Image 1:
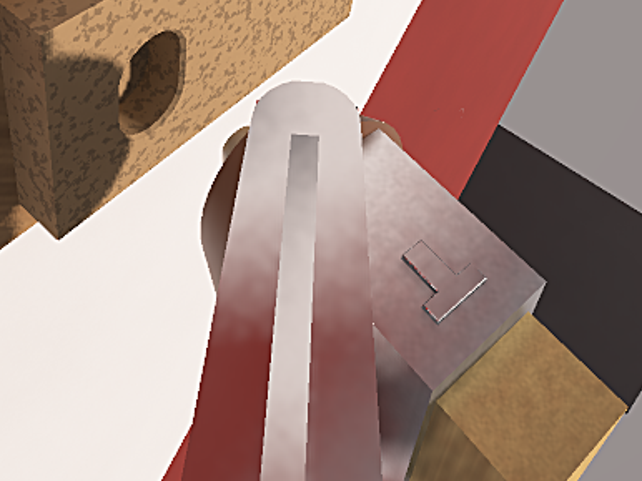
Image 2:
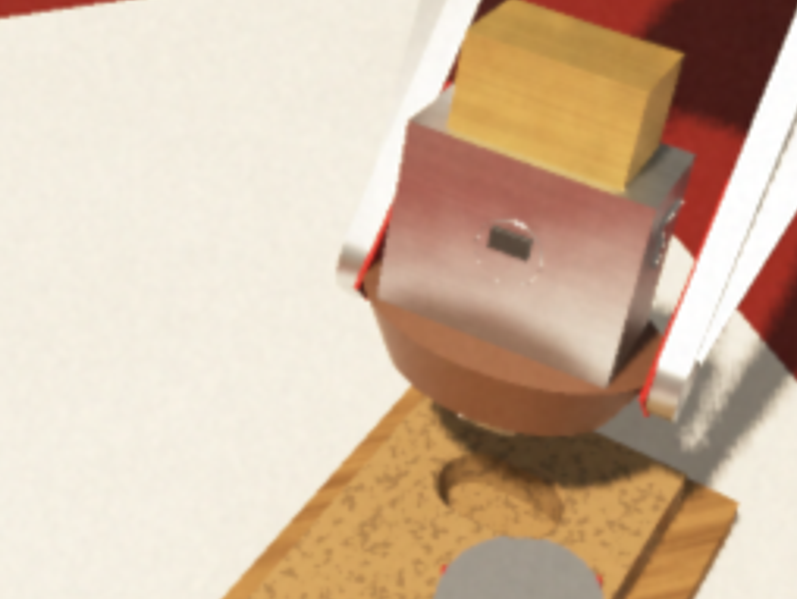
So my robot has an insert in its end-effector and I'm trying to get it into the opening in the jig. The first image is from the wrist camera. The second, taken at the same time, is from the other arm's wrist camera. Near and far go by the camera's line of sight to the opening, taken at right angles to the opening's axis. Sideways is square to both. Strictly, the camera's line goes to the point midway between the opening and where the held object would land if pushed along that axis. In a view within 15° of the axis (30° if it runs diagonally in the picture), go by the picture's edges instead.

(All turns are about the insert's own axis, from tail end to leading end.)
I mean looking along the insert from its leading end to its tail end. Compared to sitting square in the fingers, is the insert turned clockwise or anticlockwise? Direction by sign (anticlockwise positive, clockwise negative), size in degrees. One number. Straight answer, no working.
0
